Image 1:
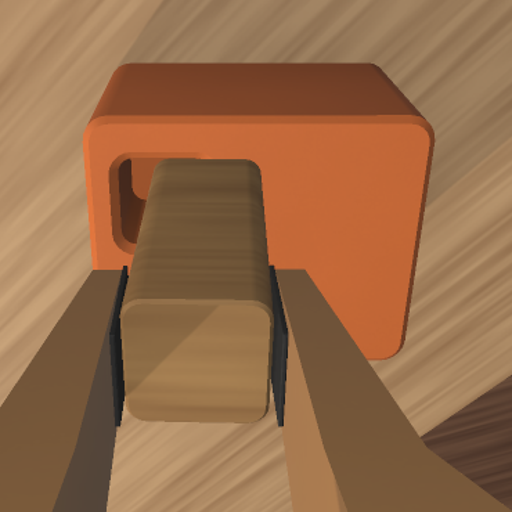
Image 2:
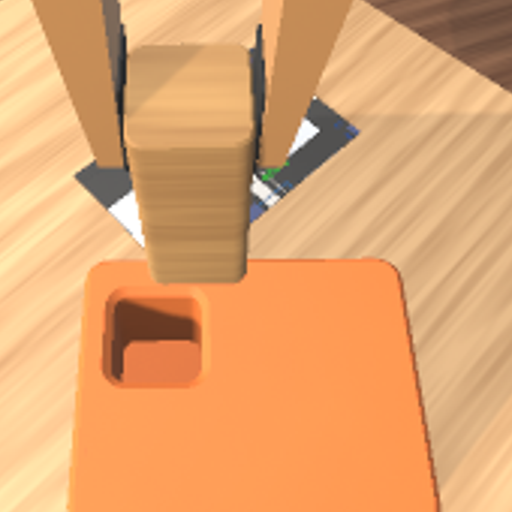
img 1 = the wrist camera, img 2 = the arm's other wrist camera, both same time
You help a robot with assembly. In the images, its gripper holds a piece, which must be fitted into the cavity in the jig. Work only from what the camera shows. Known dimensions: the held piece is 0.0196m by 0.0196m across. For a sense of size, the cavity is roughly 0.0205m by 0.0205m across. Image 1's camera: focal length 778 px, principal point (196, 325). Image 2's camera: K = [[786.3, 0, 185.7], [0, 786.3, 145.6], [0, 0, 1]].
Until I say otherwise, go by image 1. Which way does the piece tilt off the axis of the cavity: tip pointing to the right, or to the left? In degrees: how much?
1.1 deg right
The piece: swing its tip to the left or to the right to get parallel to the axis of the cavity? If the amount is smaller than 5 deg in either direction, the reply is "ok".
ok
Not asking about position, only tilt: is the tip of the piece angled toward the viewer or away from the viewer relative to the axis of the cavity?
toward
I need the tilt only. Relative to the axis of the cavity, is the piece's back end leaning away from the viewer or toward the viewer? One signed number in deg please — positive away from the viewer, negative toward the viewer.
2.1
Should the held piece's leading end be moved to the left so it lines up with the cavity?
yes
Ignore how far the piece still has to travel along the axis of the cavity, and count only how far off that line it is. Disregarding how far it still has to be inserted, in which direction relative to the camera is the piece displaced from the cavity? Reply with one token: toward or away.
toward
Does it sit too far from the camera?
No.
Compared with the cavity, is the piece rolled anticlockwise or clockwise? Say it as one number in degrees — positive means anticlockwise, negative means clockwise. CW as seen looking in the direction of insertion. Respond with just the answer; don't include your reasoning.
0.0
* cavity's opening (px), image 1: (164, 205)
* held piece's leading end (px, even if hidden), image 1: (207, 208)
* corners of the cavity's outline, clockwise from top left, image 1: (116, 160), (211, 160), (210, 247), (121, 247)
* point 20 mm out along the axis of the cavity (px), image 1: (159, 241)
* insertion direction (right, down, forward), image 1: [0.02, -0.50, 0.87]
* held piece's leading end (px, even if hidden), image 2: (197, 241)
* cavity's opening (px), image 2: (156, 334)
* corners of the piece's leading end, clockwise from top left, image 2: (153, 202), (241, 201), (244, 282), (151, 284)
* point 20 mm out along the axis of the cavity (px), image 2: (152, 298)
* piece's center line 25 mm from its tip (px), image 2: (194, 180)
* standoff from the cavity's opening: 27 mm
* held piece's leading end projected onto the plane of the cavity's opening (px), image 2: (198, 294)
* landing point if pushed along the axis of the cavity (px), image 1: (207, 163)
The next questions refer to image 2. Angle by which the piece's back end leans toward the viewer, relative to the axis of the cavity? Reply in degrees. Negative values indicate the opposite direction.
1.9
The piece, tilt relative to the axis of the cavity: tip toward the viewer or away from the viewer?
away
